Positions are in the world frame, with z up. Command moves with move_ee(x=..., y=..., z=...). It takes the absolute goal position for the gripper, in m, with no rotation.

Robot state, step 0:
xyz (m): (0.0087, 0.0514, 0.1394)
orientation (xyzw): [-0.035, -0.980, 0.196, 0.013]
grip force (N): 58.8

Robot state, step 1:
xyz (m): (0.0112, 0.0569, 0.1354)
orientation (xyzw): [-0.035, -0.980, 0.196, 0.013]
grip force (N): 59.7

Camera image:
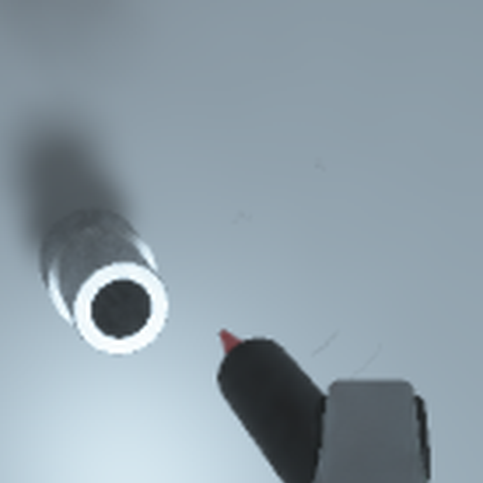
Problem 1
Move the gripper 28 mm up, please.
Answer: move_ee(x=0.0112, y=0.0569, z=0.1634)
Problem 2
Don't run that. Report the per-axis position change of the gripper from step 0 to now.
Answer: (0.0025, 0.0055, -0.0040)
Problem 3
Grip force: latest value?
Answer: 59.7 N
